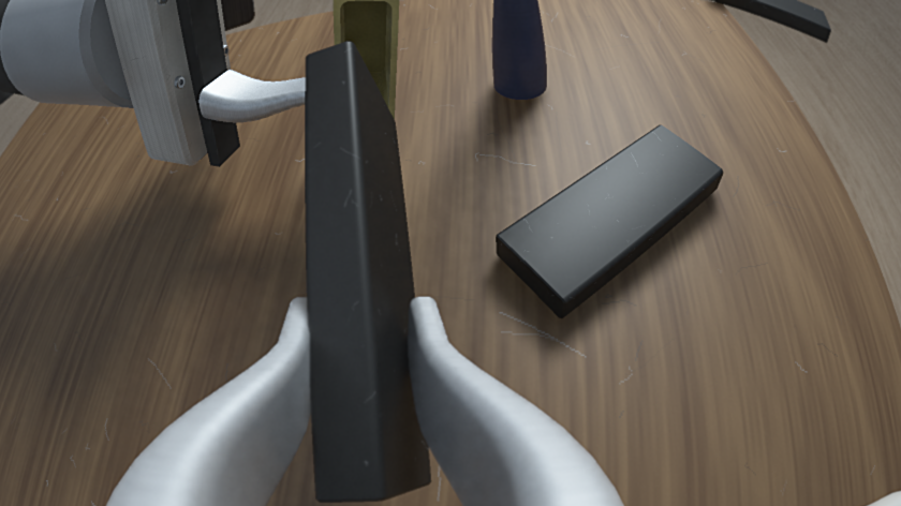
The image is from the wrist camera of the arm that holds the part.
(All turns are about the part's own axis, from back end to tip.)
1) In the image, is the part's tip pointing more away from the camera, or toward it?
Away

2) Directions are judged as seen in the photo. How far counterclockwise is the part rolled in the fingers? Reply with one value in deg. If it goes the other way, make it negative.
20.3

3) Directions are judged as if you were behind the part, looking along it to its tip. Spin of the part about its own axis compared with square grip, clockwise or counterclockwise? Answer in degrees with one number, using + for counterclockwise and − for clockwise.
20.3

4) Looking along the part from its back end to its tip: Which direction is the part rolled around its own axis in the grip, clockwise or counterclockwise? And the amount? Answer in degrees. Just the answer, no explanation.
Counterclockwise, 20.3°

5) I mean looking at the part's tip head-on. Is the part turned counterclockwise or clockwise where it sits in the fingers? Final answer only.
Clockwise
